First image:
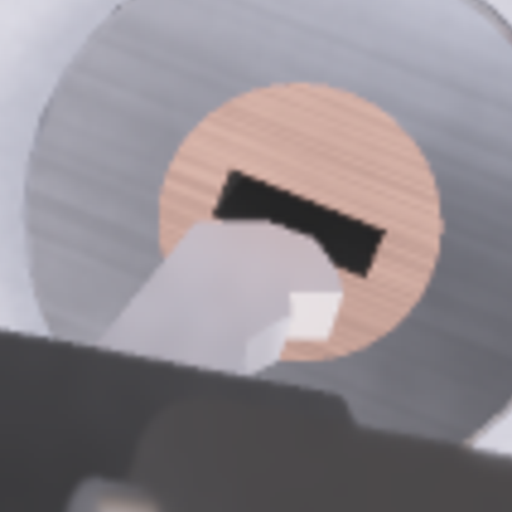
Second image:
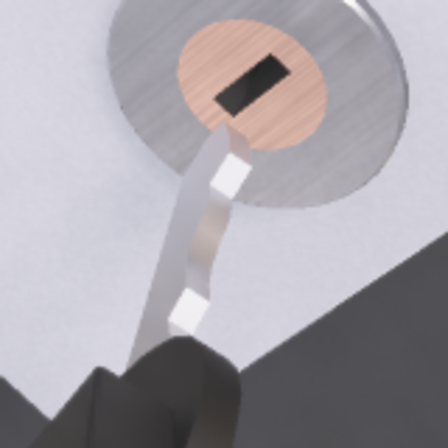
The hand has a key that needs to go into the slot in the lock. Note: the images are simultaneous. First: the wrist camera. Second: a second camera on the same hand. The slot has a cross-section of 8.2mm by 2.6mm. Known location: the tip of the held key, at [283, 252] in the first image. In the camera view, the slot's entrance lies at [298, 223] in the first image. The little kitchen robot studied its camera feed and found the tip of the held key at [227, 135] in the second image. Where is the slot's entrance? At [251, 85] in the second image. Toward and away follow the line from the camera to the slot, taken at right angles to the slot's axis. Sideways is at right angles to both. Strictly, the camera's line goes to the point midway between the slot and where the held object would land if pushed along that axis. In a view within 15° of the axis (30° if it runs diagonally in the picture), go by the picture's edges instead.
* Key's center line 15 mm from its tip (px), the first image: [207, 356]
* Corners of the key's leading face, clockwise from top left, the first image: [266, 221], [313, 238], [299, 282], [252, 265]
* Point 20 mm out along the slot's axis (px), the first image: [251, 296]
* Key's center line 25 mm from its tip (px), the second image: [161, 369]
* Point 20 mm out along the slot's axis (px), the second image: [180, 224]
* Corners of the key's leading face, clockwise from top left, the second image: [209, 135], [224, 121], [246, 136], [230, 149]
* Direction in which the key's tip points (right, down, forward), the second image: [0.20, -0.59, 0.78]
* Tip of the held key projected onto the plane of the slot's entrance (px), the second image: [253, 85]
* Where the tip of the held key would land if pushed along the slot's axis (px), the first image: [299, 225]
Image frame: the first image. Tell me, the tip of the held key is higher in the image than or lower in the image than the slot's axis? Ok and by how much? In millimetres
Lower, 0.1 mm
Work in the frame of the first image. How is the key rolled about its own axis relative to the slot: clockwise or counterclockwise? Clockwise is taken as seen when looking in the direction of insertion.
Counterclockwise
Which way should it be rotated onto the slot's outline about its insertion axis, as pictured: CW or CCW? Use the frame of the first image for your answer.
CW
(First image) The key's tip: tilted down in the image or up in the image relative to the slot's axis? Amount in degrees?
Up, 8°
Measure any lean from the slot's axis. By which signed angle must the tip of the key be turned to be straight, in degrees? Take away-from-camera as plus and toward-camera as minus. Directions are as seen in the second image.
+7°
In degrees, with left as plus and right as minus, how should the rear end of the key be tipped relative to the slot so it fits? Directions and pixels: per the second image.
+8°
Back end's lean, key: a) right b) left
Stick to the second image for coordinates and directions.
a
